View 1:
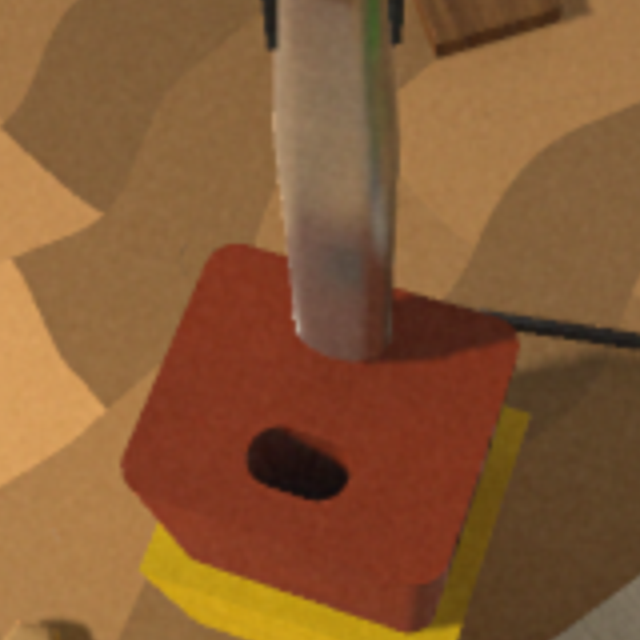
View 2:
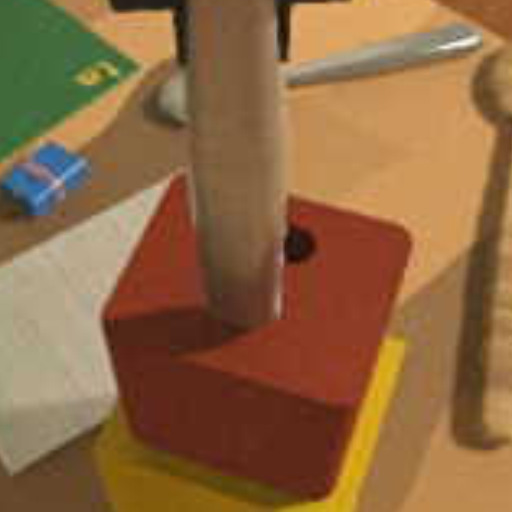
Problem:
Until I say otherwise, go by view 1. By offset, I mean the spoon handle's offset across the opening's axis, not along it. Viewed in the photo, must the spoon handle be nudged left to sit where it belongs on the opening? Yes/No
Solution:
Yes
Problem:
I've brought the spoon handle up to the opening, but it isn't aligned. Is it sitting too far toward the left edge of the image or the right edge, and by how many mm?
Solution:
The right edge, 8.3 mm
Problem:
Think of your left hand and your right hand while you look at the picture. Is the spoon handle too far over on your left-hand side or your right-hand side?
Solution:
It's too far over on the right-hand side.
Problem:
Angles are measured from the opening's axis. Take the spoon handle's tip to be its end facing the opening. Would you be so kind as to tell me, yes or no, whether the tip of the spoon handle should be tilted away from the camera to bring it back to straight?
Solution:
Yes
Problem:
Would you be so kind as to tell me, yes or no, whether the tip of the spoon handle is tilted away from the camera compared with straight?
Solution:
No
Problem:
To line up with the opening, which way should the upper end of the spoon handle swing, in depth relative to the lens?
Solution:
Toward the lens
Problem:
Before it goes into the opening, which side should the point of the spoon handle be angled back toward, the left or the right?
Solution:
It should be angled back toward the right.
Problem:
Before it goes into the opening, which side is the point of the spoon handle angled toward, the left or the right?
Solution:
It's angled toward the left.
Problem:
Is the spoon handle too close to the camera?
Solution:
No.
